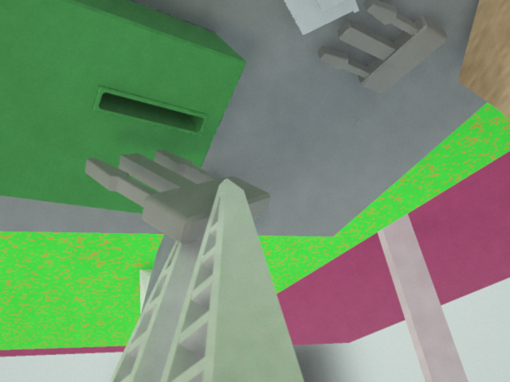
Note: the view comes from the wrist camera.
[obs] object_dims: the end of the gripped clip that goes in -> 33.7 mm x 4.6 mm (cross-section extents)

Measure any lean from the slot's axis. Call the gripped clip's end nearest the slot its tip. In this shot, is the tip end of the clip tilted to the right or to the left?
It's tilted to the left.
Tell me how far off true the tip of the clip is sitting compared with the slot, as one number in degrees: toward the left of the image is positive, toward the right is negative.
28°
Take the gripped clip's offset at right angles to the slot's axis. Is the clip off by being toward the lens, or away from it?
Away from the lens, 5.9 mm.
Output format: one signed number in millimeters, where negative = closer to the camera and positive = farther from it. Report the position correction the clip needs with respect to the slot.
-5.9
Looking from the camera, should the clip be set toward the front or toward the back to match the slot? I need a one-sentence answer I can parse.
It should be set toward the front.
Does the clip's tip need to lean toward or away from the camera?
It needs to lean away from the camera.
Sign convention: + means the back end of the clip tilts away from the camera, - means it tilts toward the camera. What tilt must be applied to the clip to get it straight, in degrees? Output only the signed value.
-10
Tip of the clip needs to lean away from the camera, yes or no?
Yes
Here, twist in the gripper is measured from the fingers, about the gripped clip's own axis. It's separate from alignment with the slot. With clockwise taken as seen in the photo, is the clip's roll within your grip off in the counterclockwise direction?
Yes
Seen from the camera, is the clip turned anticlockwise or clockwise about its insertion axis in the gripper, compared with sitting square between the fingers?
Anticlockwise
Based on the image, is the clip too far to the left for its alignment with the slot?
Yes
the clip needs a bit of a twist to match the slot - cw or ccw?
cw
